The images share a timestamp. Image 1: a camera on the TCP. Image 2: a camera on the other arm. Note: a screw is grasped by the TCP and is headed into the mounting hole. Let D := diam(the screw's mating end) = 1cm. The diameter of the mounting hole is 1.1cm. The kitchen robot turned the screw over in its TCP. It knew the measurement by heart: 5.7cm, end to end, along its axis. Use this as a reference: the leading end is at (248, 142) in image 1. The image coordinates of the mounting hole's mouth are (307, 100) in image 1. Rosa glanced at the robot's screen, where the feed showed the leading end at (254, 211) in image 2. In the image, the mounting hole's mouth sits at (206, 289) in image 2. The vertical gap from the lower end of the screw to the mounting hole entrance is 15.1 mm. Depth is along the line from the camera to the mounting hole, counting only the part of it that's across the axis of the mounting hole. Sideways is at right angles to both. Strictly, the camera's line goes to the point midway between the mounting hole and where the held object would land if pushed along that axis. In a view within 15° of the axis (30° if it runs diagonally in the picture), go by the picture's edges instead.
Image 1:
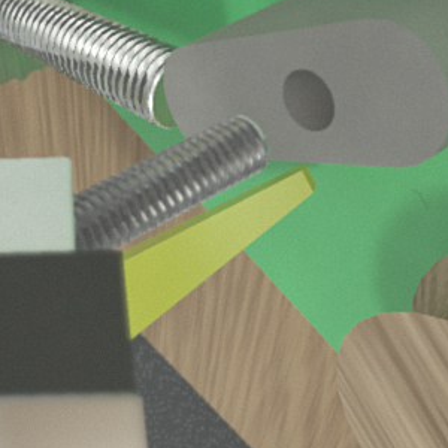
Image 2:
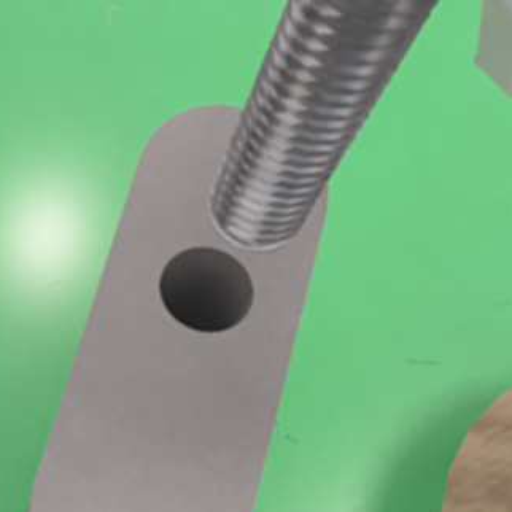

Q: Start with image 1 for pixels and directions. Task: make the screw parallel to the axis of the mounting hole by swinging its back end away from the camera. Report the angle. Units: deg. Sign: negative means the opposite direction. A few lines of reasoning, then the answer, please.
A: Leading end at (248, 142)
30 mm back along its center line: (92, 222)
If it were straight, that would be at (95, 227)
The difference has a component of 0.6 px away from the camera
At about 2.81 px/mm, that's 0.6 / 2.81 = 0.2 mm
Its back end leans asin(0.2 / 30) = 0° that way
Answer: 0
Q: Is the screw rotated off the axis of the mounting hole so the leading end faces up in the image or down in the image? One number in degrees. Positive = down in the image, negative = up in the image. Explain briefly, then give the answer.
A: Leading end at (248, 142)
30 mm back along its center line: (92, 222)
If it were straight, that would be at (95, 227)
The difference has a component of 5.0 px up in the image
At about 6.98 px/mm, that's 5.0 / 6.98 = 0.7 mm
Its back end leans asin(0.7 / 30) = 1° that way, so its leading end points down in the image
Answer: 1
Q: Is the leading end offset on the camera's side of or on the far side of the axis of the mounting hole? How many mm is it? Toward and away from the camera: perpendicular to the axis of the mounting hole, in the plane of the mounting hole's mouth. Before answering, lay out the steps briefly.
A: Image 1: leading end at (248, 142), mounting hole at (307, 100)
Image 2: leading end at (254, 211), mounting hole at (206, 289)
Let g be the gap along the axis, d the offset away from image 1's camera, and s the offset downward in image 1
s ≈ 1.3 mm
In image 1 it looks 10.6 mm out along the axis: 0.75 g + 0.66 d = 10.6
In image 2 it looks 9.0 mm out along the axis: 0.51 g - 0.75 d + 0.43 s = 9.0
Solving: g = 15.0 mm, d = -1.0 mm
Answer: camera's side, 1.0 mm
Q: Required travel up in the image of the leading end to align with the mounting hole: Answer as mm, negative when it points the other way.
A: 1.3
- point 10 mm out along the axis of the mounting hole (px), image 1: (264, 124)
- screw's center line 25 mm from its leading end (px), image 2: (340, 38)
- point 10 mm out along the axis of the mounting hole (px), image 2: (229, 245)
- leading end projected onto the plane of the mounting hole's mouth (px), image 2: (216, 280)
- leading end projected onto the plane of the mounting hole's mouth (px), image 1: (315, 105)
